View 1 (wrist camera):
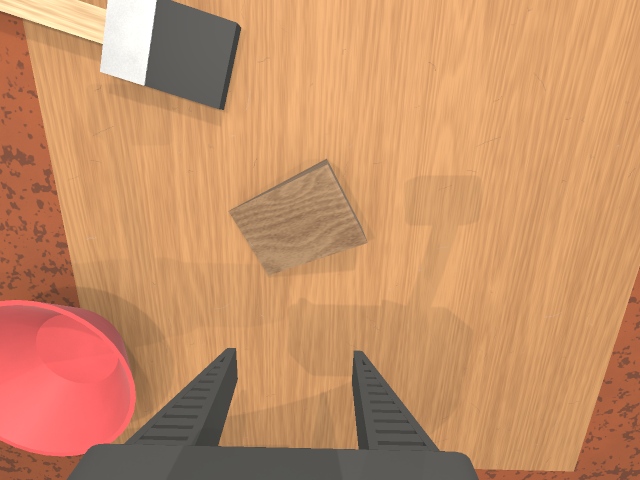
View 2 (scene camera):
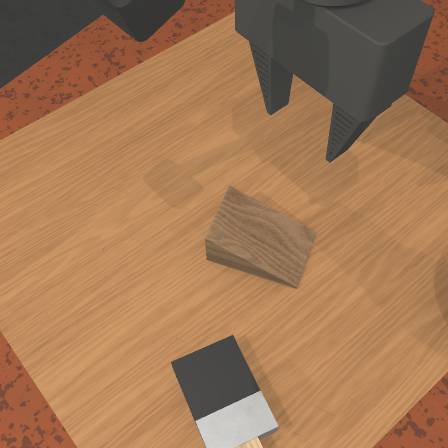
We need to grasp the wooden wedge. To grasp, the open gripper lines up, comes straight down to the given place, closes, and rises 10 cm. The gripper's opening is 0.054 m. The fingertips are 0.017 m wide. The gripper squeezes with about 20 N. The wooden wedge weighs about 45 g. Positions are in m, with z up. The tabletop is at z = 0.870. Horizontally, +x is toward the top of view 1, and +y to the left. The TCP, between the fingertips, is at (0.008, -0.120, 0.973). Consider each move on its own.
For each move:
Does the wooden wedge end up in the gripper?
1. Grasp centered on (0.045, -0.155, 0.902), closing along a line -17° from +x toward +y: No
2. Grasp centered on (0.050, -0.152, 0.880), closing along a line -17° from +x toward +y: No
